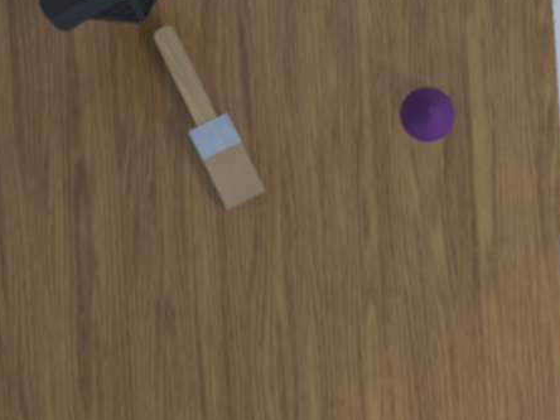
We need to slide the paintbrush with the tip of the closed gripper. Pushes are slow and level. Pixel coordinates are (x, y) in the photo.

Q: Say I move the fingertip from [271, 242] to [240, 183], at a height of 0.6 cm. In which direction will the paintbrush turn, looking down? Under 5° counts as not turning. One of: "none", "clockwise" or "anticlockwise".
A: none
